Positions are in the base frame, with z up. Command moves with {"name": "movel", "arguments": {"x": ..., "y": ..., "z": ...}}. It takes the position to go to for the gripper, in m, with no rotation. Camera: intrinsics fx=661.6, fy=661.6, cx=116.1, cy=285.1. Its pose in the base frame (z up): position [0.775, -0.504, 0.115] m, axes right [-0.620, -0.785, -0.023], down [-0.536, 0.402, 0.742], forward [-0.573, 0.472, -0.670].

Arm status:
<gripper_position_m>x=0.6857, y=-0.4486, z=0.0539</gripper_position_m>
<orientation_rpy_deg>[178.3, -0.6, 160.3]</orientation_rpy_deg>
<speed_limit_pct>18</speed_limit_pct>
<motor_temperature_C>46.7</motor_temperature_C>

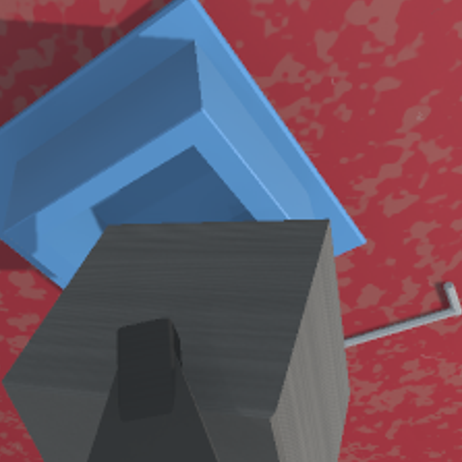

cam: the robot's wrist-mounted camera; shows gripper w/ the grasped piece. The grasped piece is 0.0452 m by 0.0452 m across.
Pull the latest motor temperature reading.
46.7 C

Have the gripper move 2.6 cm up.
{"name": "movel", "arguments": {"x": 0.6857, "y": -0.4486, "z": 0.0799}}

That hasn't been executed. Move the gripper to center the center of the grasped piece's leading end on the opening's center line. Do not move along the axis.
{"name": "movel", "arguments": {"x": 0.6846, "y": -0.4320, "z": 0.0539}}
